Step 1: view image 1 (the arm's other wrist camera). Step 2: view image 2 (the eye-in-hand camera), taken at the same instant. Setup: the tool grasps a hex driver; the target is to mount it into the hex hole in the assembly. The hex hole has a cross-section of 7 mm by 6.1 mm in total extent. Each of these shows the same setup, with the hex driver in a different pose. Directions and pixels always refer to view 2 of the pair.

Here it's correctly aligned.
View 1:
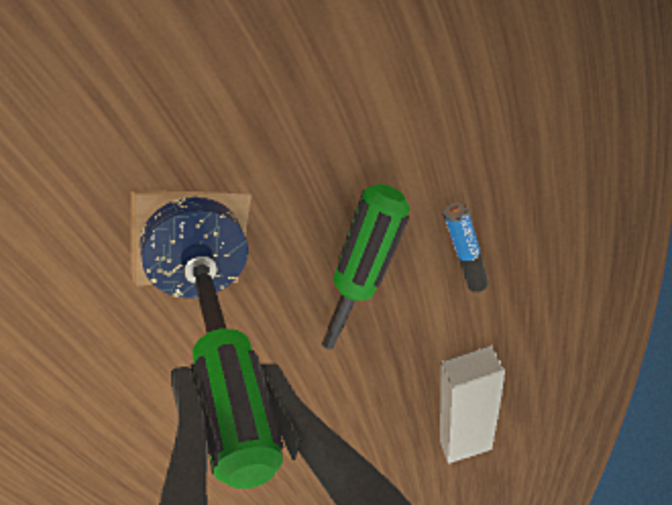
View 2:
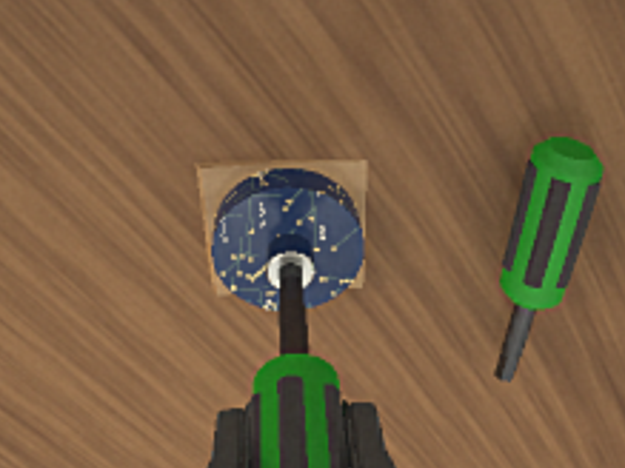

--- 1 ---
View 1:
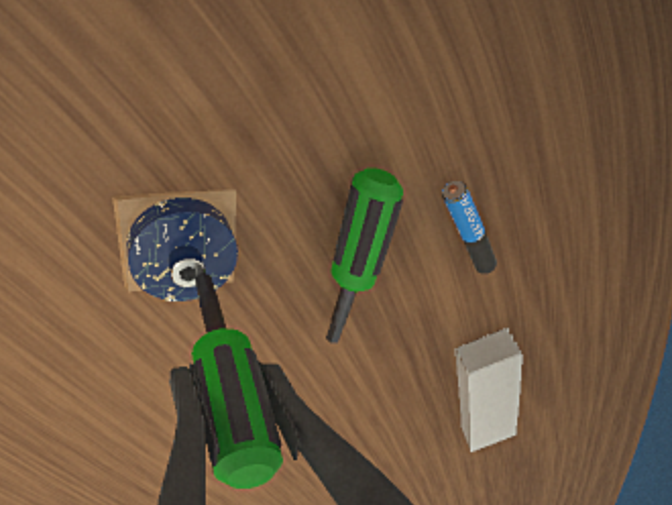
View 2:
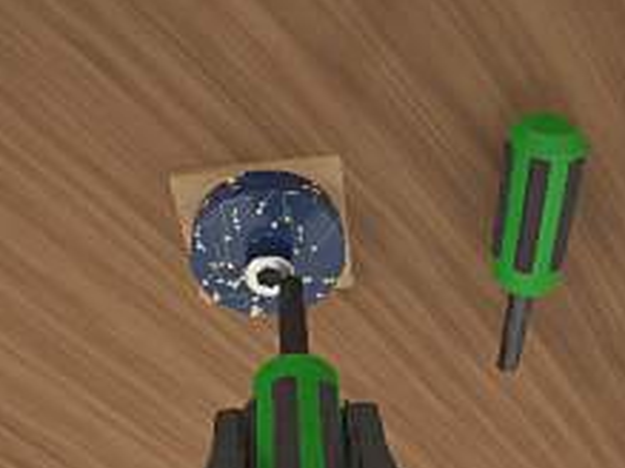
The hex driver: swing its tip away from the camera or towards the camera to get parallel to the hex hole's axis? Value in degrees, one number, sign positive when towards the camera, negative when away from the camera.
0
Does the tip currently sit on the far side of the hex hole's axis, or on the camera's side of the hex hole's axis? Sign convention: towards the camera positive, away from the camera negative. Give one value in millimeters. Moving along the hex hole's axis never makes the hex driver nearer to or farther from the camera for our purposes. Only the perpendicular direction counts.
-2.0
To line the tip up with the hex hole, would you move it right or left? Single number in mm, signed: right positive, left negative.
-5.1
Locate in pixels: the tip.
[290, 283]

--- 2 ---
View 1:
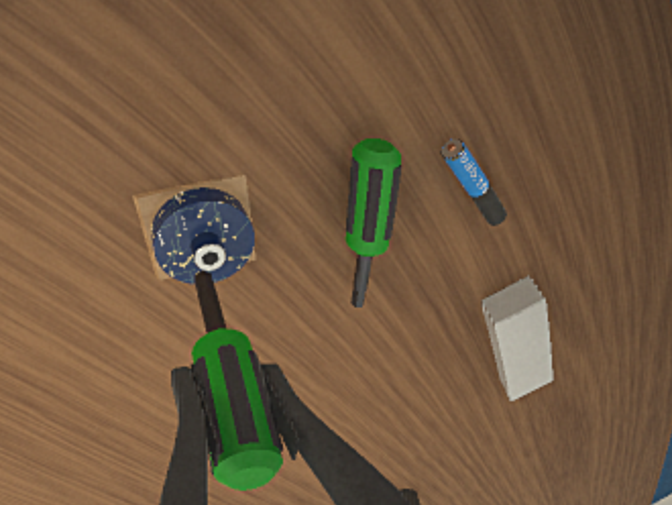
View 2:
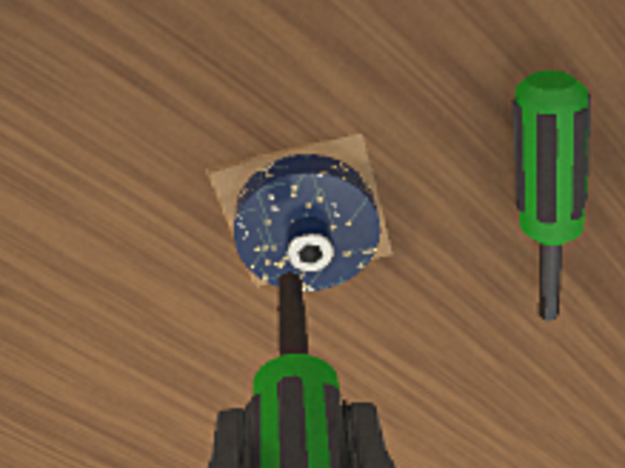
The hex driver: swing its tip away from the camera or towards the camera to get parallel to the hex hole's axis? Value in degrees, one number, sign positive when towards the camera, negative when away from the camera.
0
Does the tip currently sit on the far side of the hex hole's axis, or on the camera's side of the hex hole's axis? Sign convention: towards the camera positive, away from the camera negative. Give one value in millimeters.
2.9
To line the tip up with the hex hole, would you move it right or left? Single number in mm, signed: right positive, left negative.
5.6
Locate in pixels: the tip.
[289, 280]
